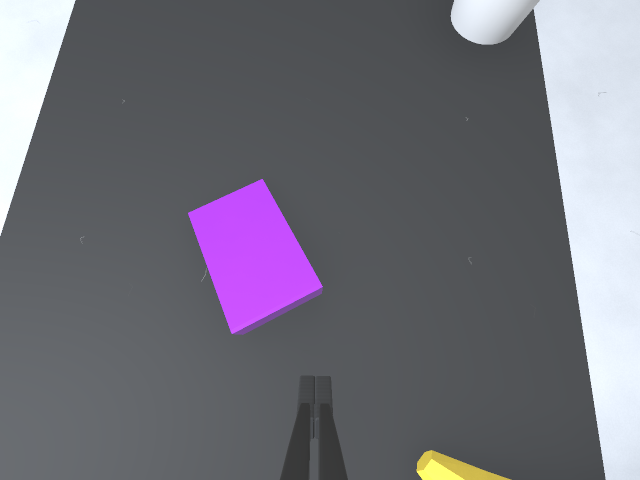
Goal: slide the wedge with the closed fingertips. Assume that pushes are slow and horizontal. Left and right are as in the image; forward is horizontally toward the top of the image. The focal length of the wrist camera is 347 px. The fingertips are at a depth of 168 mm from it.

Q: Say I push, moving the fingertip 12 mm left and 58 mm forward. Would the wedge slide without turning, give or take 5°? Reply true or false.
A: false

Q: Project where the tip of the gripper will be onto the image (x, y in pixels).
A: (292, 267)

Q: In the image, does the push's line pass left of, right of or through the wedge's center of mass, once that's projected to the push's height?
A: Right of it

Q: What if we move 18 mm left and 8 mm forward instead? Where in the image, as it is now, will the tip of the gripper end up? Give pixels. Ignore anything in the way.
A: (277, 367)

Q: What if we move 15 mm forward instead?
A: (314, 351)

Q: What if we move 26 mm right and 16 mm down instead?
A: (363, 380)
